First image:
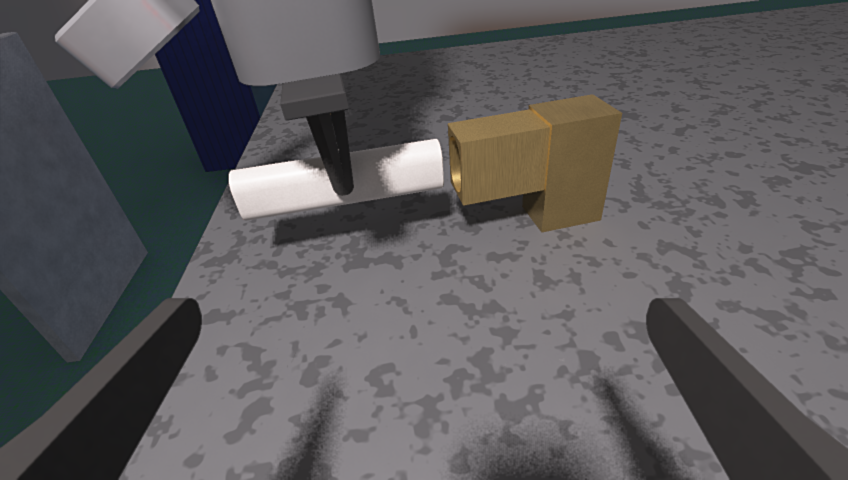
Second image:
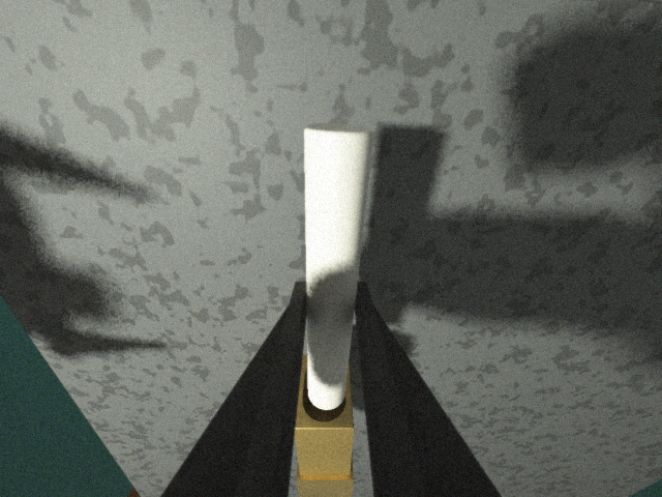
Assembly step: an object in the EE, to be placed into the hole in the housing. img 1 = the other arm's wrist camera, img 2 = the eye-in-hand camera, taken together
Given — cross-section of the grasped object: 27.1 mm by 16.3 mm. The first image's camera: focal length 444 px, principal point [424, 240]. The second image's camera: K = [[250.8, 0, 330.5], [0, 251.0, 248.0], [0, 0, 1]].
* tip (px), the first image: [440, 163]
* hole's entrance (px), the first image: [455, 164]
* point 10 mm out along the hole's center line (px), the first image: [436, 167]
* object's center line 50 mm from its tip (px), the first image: [345, 179]
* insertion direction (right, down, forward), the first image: [0.97, -0.20, 0.12]
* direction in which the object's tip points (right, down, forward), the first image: [0.98, -0.17, 0.09]
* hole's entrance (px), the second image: [324, 386]
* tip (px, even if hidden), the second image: [326, 379]
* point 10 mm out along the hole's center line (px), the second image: [324, 373]
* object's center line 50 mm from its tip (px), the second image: [330, 294]
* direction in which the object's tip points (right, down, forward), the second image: [-0.04, 0.87, 0.50]
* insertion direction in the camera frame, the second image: [0.00, 0.87, 0.50]
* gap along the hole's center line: 7.9 mm
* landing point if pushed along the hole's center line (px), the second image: [326, 389]
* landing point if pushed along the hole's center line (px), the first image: [454, 161]
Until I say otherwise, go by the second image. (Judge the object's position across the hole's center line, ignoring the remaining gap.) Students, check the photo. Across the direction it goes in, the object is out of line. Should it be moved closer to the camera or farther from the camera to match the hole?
Farther
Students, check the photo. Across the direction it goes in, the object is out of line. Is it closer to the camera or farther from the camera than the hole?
Closer
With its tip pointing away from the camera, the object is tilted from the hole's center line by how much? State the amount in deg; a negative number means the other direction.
0
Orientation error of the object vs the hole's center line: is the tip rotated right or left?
left
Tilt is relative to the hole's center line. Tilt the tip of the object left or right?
Right
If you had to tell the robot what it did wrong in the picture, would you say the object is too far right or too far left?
I'd say it's too far right.
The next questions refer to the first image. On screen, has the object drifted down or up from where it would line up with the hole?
Up
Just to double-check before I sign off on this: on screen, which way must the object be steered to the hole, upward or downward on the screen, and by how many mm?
Downward, 1.7 mm
